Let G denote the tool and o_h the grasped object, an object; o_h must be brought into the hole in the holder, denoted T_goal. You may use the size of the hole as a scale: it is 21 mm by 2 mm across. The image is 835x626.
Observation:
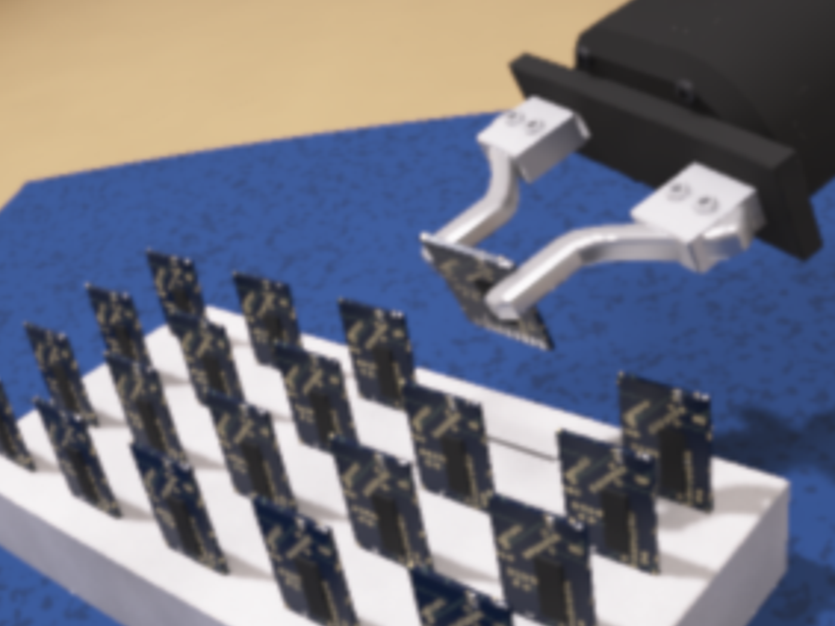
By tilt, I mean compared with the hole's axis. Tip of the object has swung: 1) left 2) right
2
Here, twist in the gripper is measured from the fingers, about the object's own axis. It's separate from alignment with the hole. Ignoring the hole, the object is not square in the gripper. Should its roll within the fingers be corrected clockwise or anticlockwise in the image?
Clockwise
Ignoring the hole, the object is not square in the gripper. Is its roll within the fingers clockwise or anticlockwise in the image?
Anticlockwise
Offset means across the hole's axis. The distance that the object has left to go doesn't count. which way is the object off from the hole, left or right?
right
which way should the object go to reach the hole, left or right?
left
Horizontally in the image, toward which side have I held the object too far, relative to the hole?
The right.
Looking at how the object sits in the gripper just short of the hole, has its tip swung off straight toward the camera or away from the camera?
Its tip has swung 30° away from the camera.
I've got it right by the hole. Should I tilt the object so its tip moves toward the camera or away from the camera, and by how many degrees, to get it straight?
Tip toward the camera, 30°
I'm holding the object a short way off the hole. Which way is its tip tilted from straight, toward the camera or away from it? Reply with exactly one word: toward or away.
away
